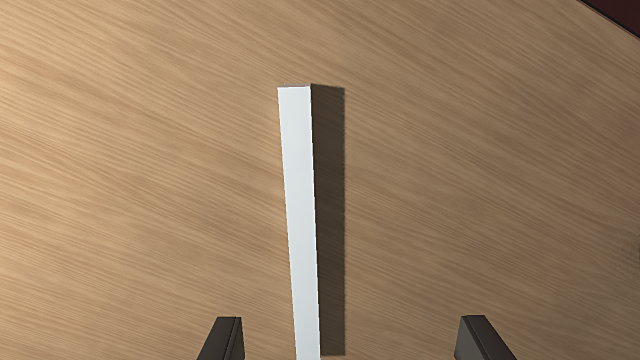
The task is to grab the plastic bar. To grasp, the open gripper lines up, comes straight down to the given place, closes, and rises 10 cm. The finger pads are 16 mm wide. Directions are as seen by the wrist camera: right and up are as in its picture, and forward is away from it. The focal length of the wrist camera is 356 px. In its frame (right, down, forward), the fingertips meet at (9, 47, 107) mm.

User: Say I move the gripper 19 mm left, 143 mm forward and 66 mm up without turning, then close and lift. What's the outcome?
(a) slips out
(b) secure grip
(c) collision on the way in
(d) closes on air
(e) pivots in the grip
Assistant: b

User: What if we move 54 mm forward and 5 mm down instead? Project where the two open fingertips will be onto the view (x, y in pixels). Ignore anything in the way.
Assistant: (269, 294) and (411, 294)

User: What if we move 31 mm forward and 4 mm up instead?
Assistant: (260, 290) and (426, 290)
